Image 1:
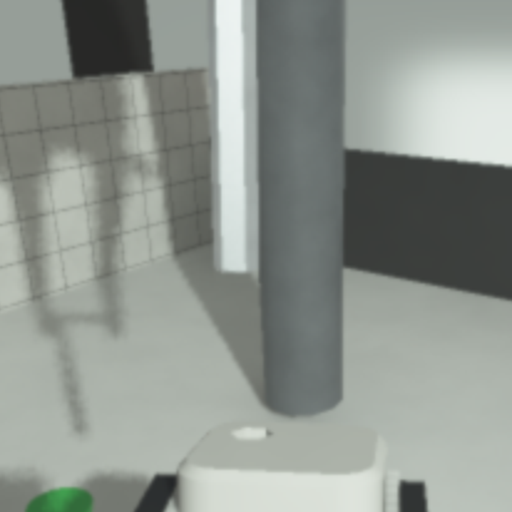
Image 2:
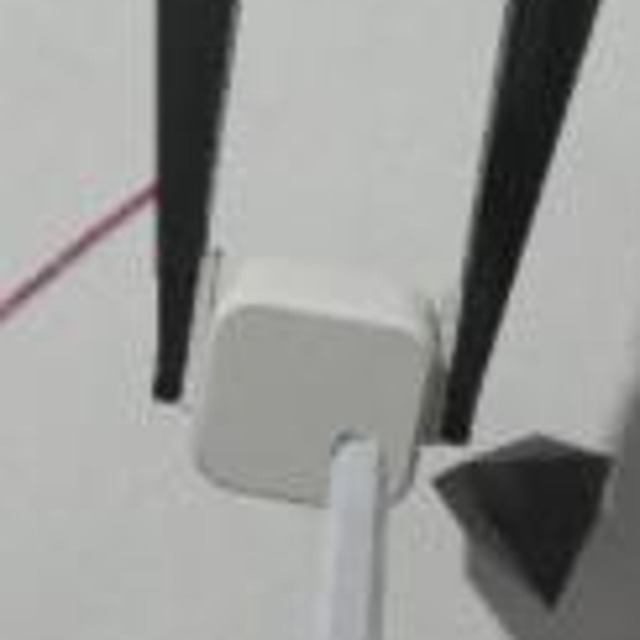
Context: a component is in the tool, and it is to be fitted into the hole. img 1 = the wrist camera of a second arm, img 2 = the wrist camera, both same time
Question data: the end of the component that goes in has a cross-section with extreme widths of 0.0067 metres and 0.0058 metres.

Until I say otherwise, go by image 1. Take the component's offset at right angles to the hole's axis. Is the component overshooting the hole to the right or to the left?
left

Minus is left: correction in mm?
2.3 mm

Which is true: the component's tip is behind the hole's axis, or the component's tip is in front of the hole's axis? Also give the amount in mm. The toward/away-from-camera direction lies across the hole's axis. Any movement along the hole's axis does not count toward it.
in front, 12.5 mm

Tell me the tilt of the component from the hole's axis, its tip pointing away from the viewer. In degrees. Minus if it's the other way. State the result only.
+3

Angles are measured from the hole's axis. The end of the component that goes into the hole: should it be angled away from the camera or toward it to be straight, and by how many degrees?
Toward the camera, 3°
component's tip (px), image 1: [236, 270]
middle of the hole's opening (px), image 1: [252, 433]
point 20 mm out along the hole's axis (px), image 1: [251, 319]
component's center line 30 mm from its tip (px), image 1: [232, 57]
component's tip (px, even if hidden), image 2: [361, 459]
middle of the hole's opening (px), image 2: [354, 455]
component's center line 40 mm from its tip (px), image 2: [349, 606]
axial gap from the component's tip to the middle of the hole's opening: 29.1 mm
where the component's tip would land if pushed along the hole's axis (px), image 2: [369, 372]
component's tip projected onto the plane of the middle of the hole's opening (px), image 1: [238, 455]

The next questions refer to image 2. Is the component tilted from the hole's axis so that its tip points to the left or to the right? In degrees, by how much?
0°

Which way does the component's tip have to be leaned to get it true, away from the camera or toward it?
Toward

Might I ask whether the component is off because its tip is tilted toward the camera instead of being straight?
No
